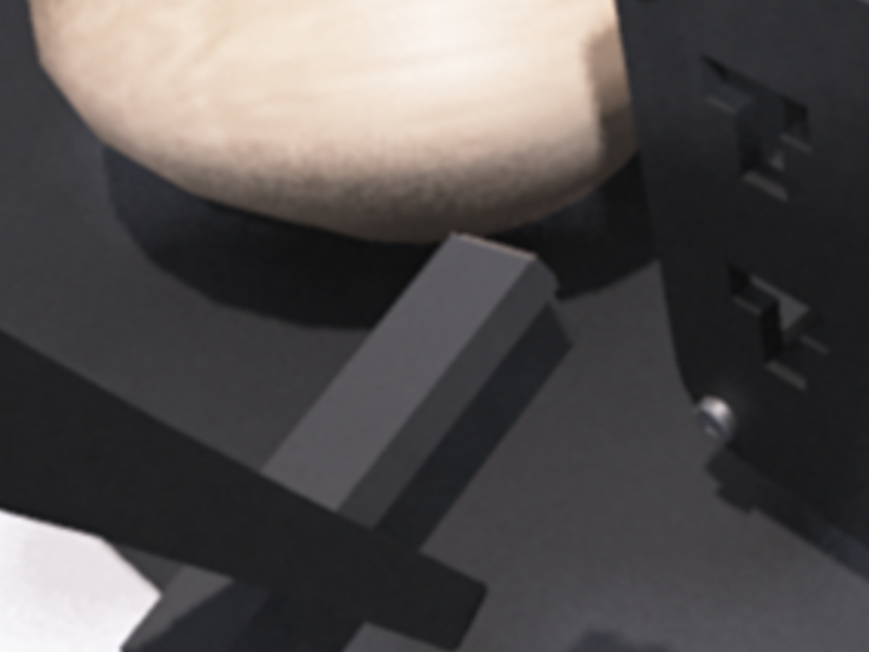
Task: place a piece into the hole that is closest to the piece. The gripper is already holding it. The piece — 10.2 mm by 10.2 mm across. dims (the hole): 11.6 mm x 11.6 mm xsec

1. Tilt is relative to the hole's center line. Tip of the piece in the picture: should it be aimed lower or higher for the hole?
lower
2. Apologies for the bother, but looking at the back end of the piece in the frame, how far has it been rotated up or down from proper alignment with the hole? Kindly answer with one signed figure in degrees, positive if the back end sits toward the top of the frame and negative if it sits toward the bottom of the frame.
-15.0°
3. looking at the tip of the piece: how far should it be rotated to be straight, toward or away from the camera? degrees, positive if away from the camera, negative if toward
+9.3°
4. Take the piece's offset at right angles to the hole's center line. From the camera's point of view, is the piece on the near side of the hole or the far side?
The far side.
